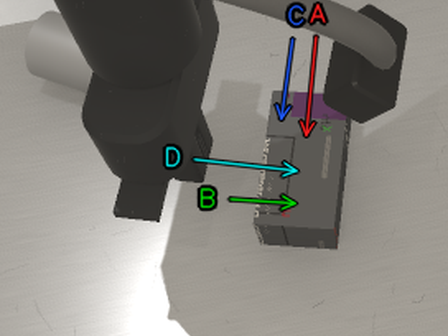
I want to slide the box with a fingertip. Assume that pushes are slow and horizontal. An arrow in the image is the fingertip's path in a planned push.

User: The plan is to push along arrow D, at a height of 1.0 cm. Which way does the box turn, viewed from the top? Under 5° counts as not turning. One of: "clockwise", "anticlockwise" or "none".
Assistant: none
